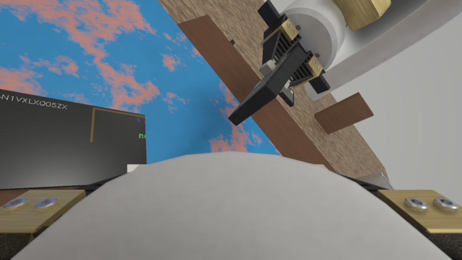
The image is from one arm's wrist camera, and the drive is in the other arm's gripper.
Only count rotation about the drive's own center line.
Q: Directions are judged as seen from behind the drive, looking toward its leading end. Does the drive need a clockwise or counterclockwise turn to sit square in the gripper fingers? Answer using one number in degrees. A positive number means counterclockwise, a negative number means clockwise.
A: +8.7
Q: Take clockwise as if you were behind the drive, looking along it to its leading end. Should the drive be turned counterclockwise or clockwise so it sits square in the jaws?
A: Counterclockwise
